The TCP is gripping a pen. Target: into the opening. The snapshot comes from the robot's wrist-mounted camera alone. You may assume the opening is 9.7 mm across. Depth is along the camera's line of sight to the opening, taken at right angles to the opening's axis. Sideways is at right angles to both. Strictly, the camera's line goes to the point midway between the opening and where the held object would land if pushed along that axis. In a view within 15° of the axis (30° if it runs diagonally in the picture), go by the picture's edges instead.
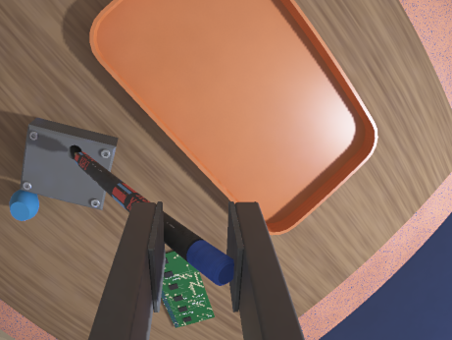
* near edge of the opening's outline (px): (78, 146)
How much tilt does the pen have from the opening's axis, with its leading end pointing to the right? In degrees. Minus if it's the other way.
-20
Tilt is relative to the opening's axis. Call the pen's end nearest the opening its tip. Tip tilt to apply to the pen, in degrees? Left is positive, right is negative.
-20°
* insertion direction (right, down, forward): [-0.15, -0.25, 0.96]
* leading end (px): (75, 153)
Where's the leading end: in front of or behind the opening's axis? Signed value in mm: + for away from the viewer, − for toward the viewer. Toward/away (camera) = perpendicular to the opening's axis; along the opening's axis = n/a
-0.4
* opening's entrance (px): (74, 152)
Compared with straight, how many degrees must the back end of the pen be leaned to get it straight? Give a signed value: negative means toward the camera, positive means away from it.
+18°
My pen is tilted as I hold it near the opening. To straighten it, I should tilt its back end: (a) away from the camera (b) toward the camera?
a
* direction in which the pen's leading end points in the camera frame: [-0.56, -0.16, 0.81]
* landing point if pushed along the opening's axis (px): (75, 152)
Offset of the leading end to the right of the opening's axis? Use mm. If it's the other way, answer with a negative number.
+0.4
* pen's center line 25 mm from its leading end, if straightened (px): (67, 167)
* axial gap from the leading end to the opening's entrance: 1.9 mm
